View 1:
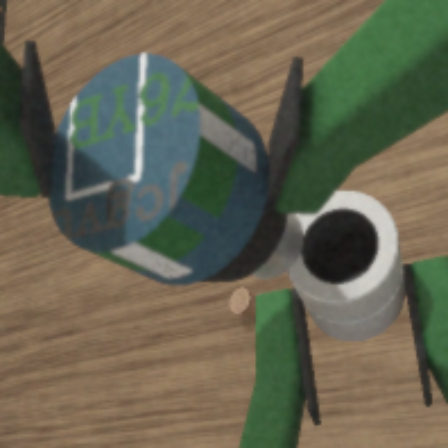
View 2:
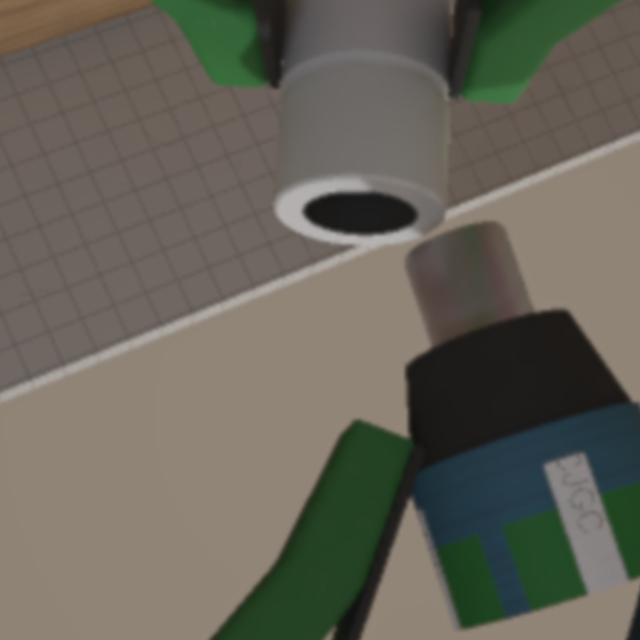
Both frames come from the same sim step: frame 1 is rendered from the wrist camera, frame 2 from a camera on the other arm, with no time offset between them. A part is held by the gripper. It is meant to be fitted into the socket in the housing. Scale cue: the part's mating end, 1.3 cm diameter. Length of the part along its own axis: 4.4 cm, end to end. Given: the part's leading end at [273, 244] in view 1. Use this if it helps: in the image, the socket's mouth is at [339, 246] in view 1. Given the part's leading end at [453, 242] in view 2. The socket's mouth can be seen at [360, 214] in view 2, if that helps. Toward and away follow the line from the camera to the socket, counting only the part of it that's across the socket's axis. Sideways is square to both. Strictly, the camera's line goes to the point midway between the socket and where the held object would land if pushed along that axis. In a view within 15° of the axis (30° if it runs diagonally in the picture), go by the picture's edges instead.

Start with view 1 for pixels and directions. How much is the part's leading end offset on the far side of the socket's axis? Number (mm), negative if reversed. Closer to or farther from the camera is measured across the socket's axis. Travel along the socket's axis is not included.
+5
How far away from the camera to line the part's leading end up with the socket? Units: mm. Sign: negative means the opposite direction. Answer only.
-5
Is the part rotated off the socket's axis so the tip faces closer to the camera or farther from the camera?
closer
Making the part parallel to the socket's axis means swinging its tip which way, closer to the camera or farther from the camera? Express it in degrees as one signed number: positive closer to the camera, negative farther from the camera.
-9
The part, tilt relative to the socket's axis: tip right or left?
right
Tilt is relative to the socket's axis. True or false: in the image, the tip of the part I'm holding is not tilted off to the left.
True
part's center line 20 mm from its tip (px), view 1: [211, 208]
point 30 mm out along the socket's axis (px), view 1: [317, 180]
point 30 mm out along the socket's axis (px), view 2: [350, 461]
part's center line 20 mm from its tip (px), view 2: [506, 398]
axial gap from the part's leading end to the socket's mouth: 2 mm
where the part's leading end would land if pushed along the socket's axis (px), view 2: [453, 225]
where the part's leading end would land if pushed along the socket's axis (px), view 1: [275, 248]
